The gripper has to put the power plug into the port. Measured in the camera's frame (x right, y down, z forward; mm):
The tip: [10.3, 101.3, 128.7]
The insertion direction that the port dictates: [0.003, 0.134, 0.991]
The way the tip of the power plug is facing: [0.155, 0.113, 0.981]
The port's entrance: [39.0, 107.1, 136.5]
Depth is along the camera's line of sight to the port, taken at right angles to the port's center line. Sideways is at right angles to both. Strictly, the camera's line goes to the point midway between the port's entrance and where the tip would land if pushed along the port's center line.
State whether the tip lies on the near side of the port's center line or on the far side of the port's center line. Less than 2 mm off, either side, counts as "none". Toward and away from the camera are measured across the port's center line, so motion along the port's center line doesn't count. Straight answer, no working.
near side

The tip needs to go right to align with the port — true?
yes

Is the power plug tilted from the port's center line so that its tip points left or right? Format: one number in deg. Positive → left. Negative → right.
-9
